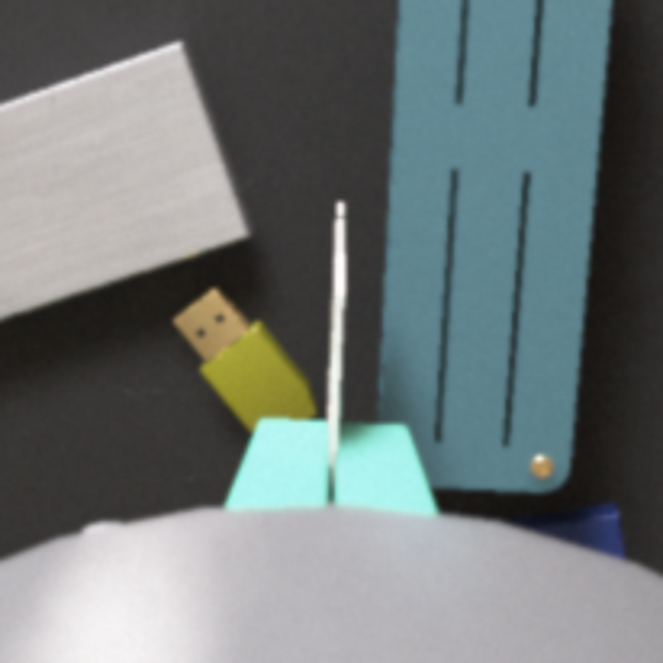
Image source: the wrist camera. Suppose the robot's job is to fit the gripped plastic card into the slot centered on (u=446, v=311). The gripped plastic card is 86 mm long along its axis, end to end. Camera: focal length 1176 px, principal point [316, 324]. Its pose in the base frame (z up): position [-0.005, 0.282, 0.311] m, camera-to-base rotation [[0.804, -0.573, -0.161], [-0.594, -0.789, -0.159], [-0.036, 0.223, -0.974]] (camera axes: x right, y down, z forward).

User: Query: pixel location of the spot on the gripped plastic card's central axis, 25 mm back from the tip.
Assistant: [333, 377]
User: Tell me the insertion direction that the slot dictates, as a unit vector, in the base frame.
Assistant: [0.00, 0.00, -1.00]
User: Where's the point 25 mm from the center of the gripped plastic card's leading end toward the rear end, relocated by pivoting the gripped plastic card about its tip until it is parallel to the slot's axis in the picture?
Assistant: [331, 377]
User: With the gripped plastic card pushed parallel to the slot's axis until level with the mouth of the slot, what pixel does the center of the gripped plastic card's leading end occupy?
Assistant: [334, 339]
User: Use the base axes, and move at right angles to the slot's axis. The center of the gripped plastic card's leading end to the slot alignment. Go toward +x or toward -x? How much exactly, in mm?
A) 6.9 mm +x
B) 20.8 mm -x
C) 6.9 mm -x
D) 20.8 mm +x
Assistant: D
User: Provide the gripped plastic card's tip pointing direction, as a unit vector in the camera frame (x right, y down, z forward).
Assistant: [0.02, -0.22, 0.97]
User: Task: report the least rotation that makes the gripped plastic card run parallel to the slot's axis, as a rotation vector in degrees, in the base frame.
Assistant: [-1, -1, 0]
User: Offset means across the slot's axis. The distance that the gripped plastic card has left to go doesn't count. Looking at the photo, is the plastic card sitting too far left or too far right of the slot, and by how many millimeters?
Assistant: Too far left, 21.5 mm
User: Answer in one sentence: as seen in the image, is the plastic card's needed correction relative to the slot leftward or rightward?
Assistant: Its needed correction is rightward.
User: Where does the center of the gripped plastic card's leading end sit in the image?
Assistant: [334, 343]
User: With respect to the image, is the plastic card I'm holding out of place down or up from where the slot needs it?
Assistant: down
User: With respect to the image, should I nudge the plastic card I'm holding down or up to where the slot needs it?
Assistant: up
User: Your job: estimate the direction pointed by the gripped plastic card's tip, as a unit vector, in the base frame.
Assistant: [-0.01, 0.01, -1.00]
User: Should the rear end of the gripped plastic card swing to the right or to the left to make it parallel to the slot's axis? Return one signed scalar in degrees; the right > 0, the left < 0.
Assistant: -0.9
